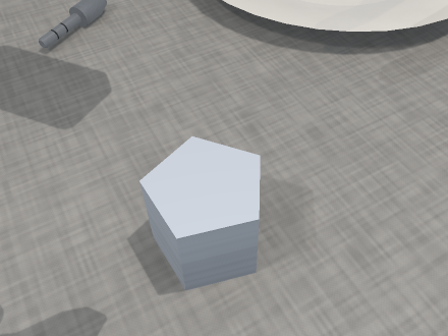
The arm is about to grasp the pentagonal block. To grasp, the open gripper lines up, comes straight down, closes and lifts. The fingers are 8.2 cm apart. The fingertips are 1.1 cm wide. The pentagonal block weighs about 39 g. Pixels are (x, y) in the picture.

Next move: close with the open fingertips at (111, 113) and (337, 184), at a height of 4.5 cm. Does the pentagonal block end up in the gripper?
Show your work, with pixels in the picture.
Way in: clear.
Between the pads: nothing. They close 1.0 cm short of it.
Answer: No
